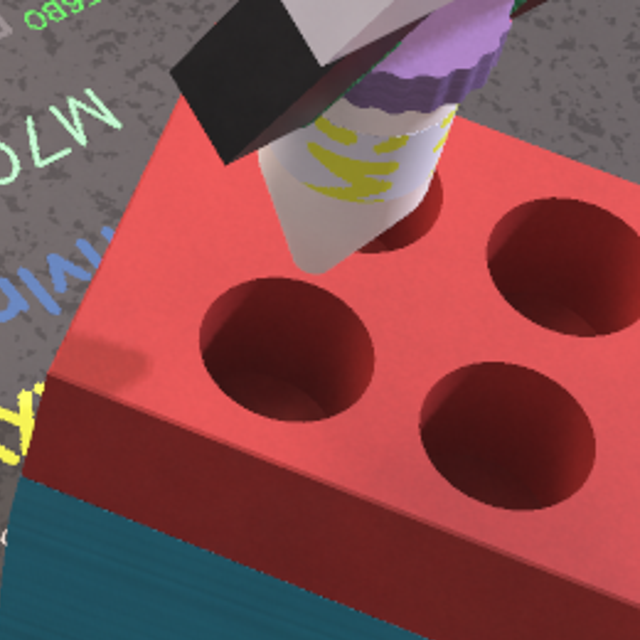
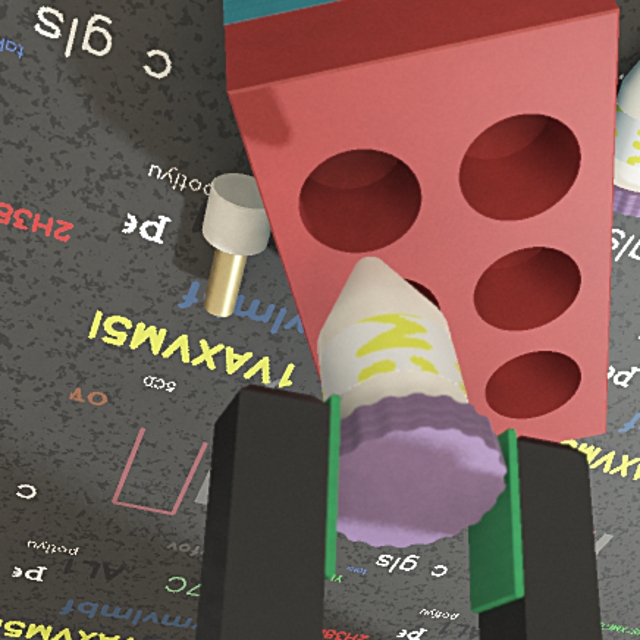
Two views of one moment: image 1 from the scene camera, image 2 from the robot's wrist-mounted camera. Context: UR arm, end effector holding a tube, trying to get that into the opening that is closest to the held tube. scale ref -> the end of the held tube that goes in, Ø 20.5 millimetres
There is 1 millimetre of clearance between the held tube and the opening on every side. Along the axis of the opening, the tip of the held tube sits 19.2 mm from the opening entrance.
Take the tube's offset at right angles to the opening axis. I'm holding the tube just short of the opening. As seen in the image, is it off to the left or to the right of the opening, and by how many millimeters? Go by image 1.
To the left, 0.7 mm
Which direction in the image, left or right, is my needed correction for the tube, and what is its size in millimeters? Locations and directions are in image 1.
Right, 0.7 mm
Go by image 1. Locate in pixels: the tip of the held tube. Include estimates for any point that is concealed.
(313, 257)
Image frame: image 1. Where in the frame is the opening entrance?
(287, 349)
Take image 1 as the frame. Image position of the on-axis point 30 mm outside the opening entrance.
(339, 201)
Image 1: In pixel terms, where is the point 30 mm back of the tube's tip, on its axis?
(365, 95)
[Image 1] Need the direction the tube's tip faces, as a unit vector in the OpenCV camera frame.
[-0.09, 0.54, 0.84]
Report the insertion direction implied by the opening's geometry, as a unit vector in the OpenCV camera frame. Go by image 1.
[-0.10, 0.53, 0.84]
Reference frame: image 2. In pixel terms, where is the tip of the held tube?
(369, 268)
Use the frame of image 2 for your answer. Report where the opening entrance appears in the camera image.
(360, 203)
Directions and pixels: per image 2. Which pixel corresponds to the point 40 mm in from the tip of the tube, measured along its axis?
(404, 448)
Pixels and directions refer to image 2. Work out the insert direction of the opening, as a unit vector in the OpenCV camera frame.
[-0.14, -0.74, 0.65]
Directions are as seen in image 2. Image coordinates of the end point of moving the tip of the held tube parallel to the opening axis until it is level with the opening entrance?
(357, 200)
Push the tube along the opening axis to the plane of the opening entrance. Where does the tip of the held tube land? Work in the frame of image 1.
(280, 349)
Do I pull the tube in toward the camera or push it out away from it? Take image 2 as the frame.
Push it out away from the camera, 0.7 mm.
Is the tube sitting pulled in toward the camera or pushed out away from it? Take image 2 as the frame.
Pulled in toward the camera, 0.7 mm.
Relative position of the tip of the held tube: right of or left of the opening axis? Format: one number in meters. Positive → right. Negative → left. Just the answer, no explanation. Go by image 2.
-0.0005
